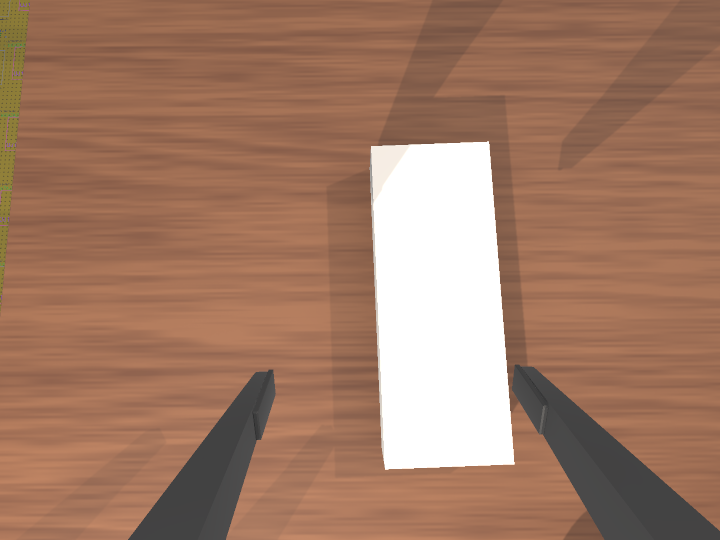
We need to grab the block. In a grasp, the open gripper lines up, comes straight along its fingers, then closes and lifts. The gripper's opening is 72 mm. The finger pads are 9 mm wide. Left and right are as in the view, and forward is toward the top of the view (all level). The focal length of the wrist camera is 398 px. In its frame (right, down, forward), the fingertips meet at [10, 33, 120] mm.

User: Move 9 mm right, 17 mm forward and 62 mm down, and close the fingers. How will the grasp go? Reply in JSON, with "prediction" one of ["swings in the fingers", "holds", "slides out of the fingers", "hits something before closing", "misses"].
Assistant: {"prediction": "hits something before closing"}
